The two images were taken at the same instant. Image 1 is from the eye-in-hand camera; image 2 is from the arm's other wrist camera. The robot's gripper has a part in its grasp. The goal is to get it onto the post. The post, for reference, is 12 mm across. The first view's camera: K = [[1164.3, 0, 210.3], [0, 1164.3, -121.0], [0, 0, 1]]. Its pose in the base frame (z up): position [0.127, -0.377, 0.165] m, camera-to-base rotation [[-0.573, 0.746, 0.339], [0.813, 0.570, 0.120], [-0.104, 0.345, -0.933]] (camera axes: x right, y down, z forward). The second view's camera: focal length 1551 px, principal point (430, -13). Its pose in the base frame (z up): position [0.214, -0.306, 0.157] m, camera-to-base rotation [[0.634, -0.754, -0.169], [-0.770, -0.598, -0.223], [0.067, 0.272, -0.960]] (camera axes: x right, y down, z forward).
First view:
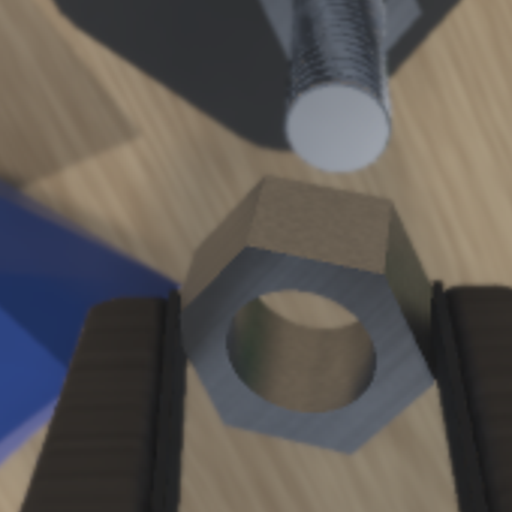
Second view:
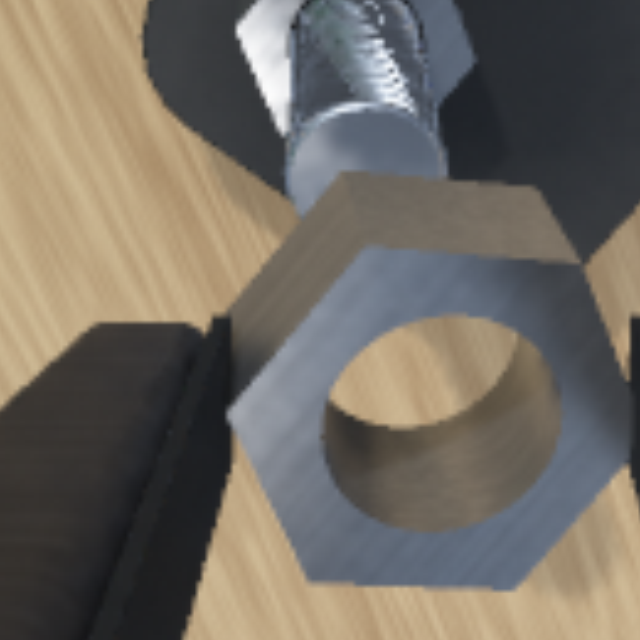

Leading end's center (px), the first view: (315, 272)
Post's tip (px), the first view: (337, 129)
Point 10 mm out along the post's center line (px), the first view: (337, 183)
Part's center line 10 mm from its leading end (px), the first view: (300, 351)
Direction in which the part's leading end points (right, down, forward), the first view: [0.20, -0.35, 0.92]
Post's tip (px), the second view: (366, 179)
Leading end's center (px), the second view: (412, 330)
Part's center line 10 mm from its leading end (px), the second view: (442, 423)
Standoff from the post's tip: 23.2 mm
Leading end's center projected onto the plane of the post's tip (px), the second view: (394, 174)
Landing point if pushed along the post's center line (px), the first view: (319, 132)
